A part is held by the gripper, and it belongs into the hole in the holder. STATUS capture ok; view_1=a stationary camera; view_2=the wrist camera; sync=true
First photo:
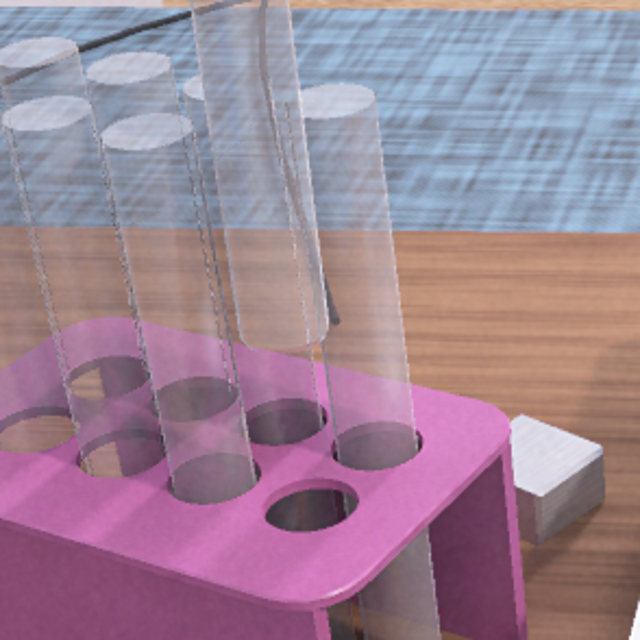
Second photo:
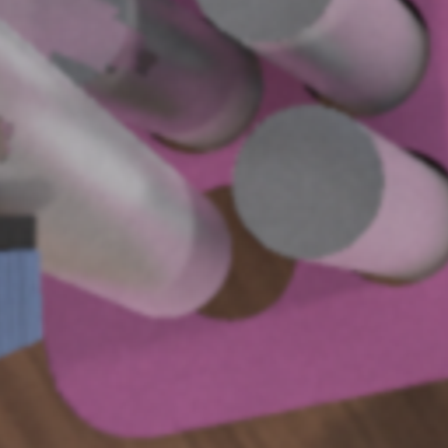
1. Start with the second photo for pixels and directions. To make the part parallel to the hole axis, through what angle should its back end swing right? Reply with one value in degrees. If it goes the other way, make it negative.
-4

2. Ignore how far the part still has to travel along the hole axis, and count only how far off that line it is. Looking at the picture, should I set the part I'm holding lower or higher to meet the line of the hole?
higher

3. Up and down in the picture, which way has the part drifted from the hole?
Down

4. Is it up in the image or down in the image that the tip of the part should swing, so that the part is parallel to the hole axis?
up

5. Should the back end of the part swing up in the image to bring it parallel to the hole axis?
no

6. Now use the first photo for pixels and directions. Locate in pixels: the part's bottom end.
[285, 337]

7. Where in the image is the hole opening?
[310, 504]

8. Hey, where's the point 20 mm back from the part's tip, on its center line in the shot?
[267, 203]

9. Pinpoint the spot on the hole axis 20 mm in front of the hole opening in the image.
[291, 390]

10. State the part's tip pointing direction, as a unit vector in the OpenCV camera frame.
[0.06, 0.87, 0.50]

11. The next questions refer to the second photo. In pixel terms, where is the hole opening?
[229, 252]

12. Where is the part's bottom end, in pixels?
[166, 251]

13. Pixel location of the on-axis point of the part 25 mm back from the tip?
[122, 224]

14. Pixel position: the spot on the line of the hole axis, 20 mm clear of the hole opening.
[190, 245]

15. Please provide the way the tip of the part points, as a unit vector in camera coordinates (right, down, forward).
[0.11, 0.09, 0.99]

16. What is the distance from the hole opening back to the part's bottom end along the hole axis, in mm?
29.1

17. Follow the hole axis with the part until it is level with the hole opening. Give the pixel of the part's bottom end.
[226, 261]

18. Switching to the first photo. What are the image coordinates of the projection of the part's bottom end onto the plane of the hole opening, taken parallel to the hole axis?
[312, 507]

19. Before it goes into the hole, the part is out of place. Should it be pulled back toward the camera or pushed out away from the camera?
Pushed out
